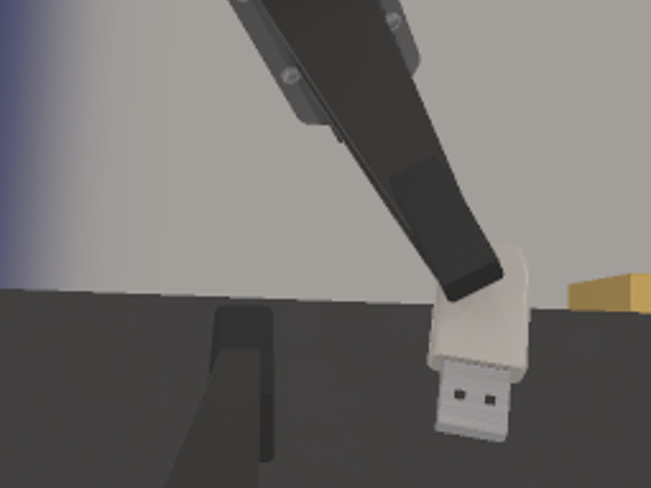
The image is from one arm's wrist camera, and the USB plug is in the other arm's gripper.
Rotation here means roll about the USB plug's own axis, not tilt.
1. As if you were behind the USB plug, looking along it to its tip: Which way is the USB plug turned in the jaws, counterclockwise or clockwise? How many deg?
Counterclockwise, 17 deg
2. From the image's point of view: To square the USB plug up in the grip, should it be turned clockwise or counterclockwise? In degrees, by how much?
Counterclockwise, 17 deg
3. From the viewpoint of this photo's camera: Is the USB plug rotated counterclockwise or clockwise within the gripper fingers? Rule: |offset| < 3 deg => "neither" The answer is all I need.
Clockwise
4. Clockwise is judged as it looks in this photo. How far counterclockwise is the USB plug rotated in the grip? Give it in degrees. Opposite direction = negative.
-17
